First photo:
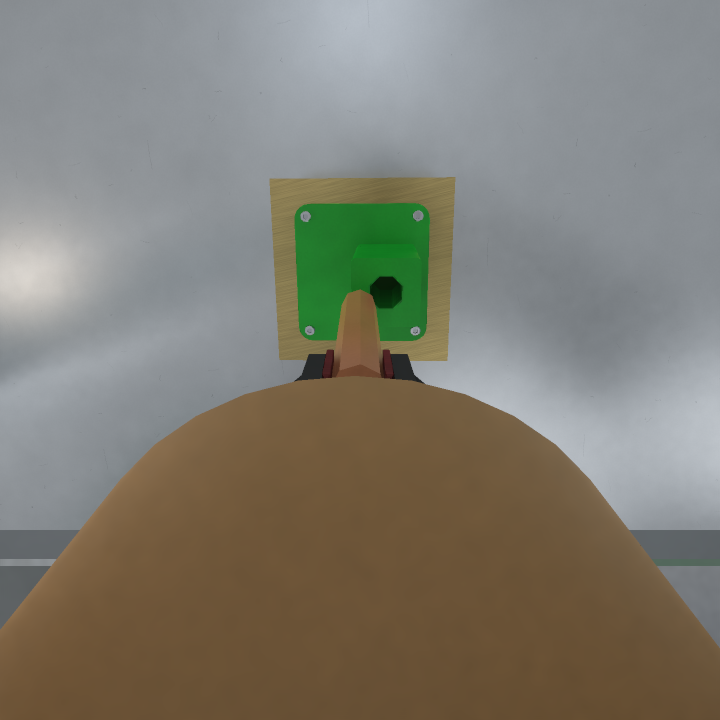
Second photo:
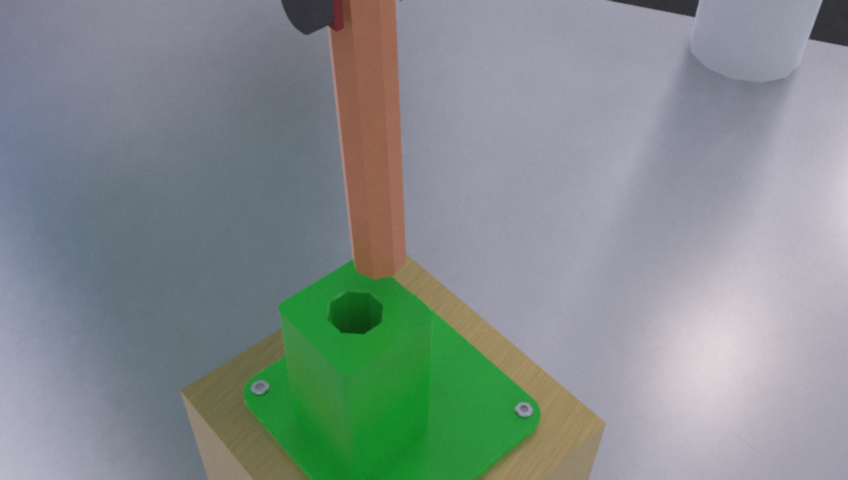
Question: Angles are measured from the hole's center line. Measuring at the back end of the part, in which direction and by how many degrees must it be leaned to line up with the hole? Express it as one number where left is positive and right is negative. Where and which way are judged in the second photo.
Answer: -2°

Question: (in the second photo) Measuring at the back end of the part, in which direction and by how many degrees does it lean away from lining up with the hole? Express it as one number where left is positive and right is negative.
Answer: +2°

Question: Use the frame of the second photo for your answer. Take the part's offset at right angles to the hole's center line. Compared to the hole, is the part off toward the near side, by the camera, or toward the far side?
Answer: Toward the far side, 9.0 mm.

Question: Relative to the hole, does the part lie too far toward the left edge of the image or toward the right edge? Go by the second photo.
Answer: It lies too far toward the right edge.

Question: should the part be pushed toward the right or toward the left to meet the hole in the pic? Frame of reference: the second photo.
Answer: toward the left

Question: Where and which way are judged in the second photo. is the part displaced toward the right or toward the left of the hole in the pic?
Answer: toward the right
